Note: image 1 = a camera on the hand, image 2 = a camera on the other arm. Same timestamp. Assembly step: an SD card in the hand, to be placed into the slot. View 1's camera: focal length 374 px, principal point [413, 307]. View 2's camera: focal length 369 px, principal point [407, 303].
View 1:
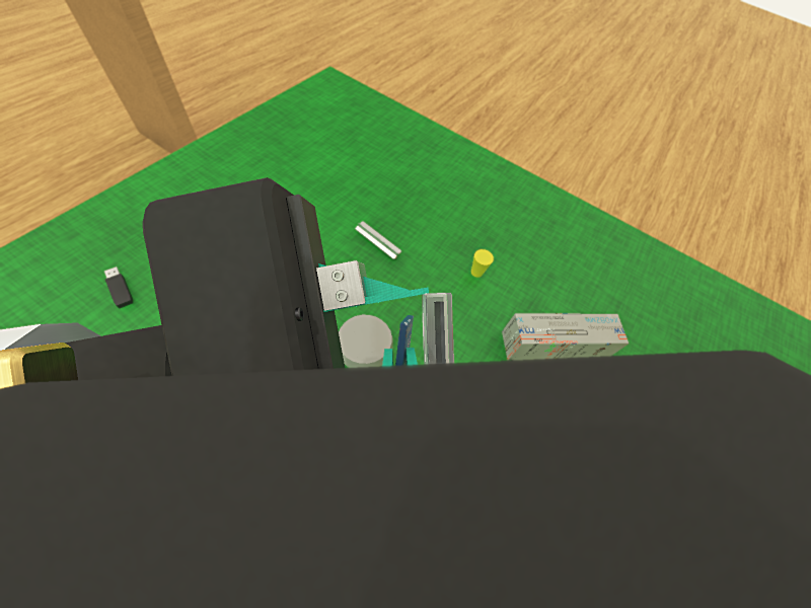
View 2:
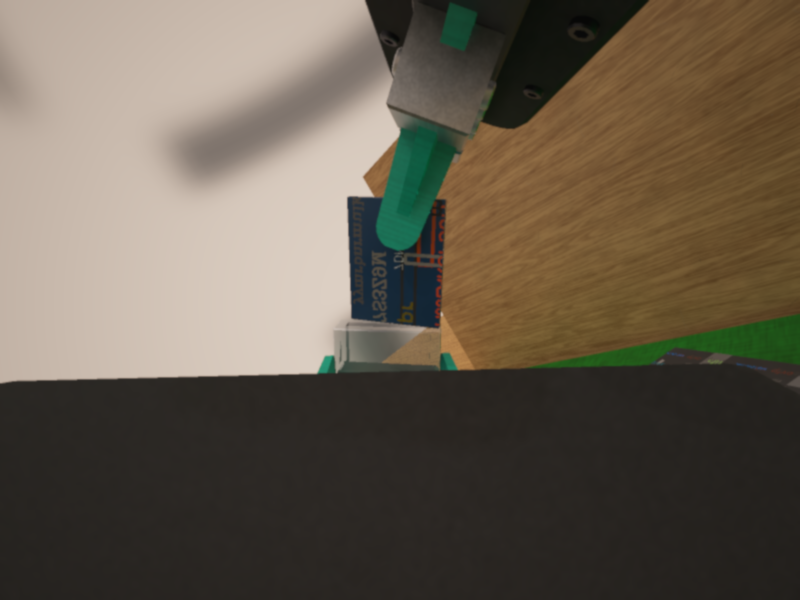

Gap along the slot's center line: 5.0 mm
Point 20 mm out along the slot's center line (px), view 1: [447, 342]
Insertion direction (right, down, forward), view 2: [-0.01, 0.97, 0.24]
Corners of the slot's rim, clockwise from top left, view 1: [434, 301], [443, 301], [446, 368], [436, 369]
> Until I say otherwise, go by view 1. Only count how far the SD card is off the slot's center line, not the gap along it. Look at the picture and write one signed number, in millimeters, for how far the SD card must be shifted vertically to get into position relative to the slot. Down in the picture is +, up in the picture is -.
-4.0 mm
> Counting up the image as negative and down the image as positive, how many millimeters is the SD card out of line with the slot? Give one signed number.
+4.0 mm
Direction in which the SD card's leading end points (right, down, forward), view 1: [0.05, -0.05, 1.00]
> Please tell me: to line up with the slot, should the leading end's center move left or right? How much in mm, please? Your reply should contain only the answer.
Right, 12.7 mm
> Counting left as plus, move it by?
-12.7 mm
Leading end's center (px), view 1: [406, 348]
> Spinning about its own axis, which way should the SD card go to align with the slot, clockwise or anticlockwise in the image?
It should go anticlockwise.
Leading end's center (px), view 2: [395, 322]
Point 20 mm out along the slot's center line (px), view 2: [388, 259]
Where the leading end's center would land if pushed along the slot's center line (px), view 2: [394, 340]
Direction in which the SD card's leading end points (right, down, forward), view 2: [-0.02, 0.94, 0.33]
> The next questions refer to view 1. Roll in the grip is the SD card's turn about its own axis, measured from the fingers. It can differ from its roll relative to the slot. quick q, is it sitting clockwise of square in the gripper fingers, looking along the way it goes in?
yes
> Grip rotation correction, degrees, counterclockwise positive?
+9°
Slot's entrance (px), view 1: [440, 335]
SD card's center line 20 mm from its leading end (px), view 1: [402, 358]
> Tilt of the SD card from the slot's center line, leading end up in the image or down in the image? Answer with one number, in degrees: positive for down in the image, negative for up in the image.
-1
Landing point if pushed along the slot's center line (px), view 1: [406, 346]
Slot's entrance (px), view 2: [388, 325]
